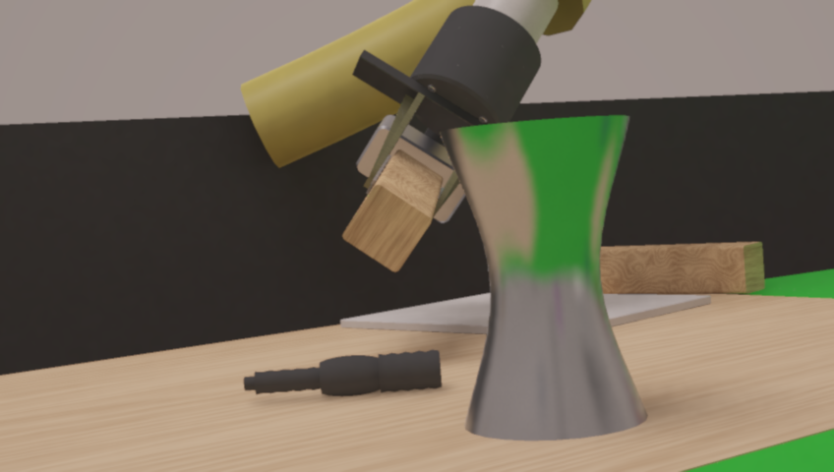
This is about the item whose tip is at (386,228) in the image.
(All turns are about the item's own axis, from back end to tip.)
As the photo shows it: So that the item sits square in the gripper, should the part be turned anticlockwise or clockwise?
anticlockwise
